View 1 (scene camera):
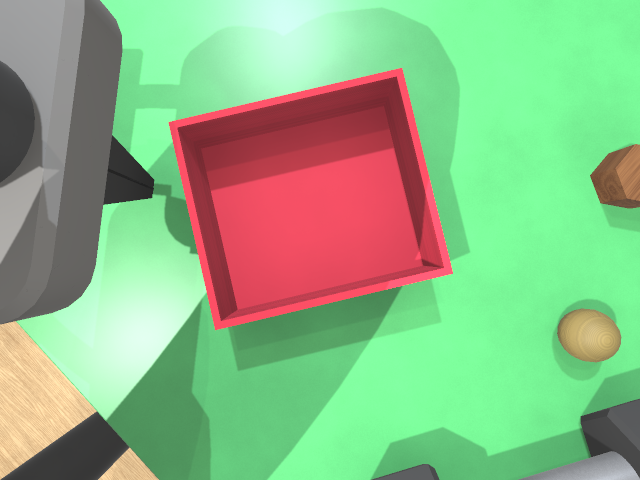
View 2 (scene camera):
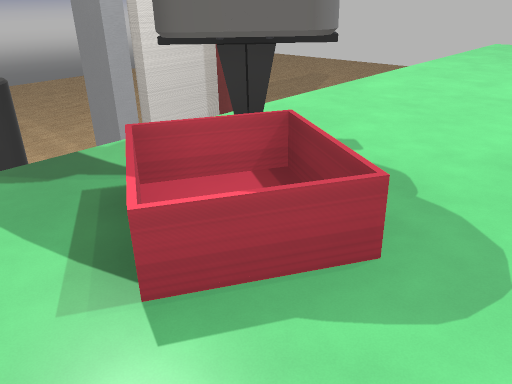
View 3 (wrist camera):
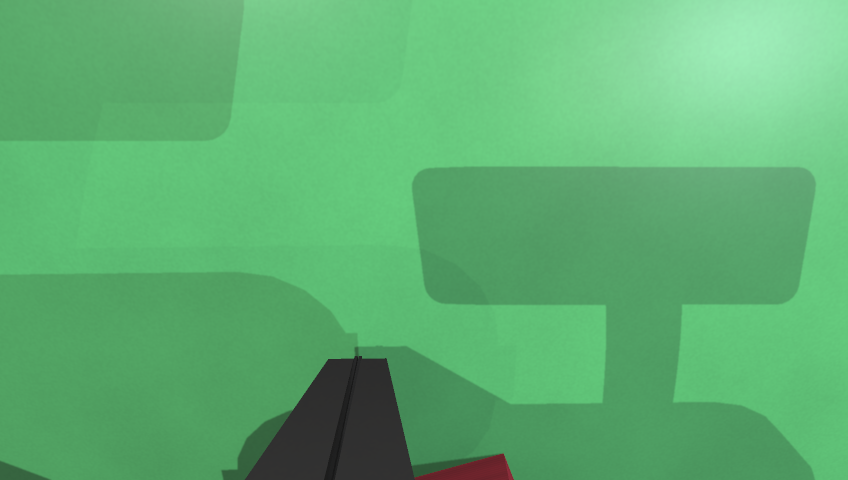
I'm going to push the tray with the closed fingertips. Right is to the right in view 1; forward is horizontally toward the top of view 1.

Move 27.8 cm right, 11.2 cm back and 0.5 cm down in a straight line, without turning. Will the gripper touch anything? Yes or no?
Yes
